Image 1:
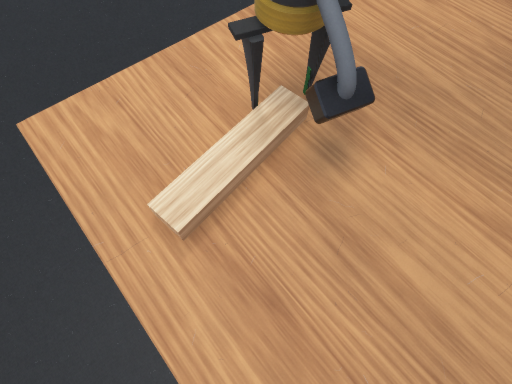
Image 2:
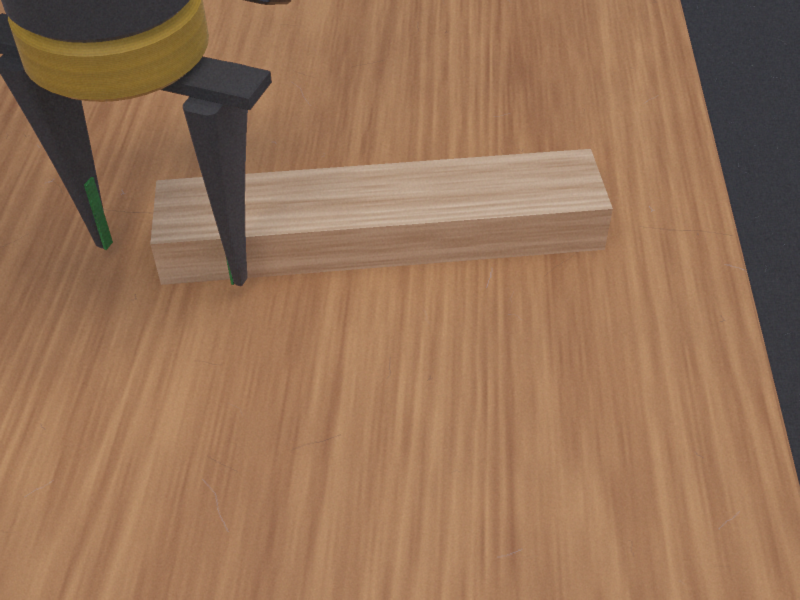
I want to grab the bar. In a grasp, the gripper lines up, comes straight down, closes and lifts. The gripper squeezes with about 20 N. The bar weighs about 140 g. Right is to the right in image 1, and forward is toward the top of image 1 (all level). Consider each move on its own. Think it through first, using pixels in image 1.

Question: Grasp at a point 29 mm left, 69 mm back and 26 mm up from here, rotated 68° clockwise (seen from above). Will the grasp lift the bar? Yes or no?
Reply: Open fingertips: (236, 116) and (280, 151)
Their height above the table: 33 mm
Way in: clear.
Between the pads: nothing. They close 7 mm short of it.
Answer: No

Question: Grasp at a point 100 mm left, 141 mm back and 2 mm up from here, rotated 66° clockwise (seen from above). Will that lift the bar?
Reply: Open fingertips: (167, 184) and (209, 224)
Their height above the table: 9 mm
Way in: clear.
The fingers overlap it by 17 mm from their tips.
Width at the pads: 42 mm
Once gripped, the pads press on it head-on.
Weight: about 140 g
Center of mass: (236, 155), 74 mm horizontally from the middle of where it's gripped
The pads can hold that.
Answer: Yes
